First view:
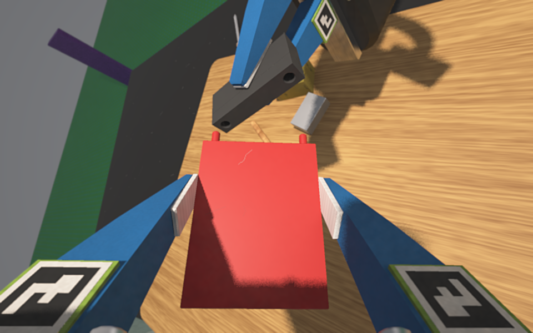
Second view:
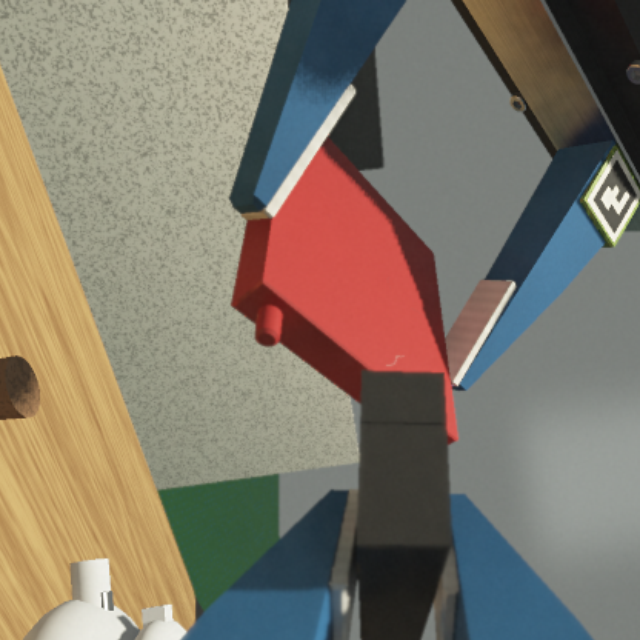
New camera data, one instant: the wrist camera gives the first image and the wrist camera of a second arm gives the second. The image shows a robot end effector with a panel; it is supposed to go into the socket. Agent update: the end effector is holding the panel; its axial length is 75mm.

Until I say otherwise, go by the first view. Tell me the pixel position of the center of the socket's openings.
(254, 103)
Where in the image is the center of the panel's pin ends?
(259, 133)
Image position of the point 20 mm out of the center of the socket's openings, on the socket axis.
(257, 134)
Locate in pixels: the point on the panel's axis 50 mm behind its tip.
(257, 237)
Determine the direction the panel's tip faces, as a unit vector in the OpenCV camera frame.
[0.01, -0.92, 0.40]
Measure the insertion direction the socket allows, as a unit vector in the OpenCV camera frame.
[-0.10, -0.85, 0.52]
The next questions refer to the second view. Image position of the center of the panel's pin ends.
(358, 409)
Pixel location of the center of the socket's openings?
(395, 468)
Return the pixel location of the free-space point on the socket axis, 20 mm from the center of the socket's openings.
(395, 370)
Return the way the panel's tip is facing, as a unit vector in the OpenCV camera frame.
[0.05, 0.78, -0.62]
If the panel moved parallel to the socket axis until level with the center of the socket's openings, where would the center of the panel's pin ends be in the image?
(356, 477)
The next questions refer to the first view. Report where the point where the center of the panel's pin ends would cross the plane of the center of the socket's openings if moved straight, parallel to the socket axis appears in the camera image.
(257, 113)
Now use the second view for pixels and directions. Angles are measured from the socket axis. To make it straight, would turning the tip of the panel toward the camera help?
No
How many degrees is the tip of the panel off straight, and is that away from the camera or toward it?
10.2°, toward the camera
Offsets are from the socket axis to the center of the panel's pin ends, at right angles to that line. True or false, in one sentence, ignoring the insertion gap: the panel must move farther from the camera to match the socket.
False, it must not move farther from the camera.
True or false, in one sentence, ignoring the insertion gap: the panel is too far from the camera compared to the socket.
True, it is too far from the camera.
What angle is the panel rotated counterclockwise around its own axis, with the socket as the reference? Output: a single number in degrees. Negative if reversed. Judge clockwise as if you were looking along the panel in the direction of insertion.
-41.9
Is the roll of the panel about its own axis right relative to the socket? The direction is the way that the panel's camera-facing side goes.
no
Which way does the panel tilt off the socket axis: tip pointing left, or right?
right
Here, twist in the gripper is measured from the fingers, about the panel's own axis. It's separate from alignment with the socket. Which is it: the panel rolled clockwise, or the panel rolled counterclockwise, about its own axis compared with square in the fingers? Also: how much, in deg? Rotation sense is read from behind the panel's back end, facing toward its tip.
0.0 degrees
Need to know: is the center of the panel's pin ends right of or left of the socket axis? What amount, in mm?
left, 6.4 mm
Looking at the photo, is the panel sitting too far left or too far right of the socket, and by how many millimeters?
Too far left, 6.4 mm
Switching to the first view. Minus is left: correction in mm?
-1.0 mm
